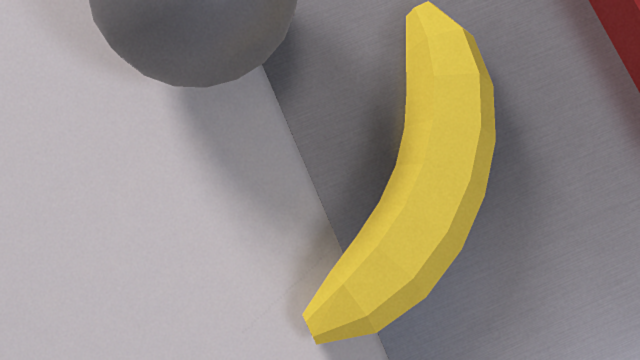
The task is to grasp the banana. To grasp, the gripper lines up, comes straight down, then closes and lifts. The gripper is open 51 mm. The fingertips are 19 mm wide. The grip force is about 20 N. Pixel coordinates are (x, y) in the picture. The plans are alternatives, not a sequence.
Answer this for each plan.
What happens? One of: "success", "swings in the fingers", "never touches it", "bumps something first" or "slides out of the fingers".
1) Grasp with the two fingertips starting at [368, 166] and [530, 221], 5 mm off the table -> success
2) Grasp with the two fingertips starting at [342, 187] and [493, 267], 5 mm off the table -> success
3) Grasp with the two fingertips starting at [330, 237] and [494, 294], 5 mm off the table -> success
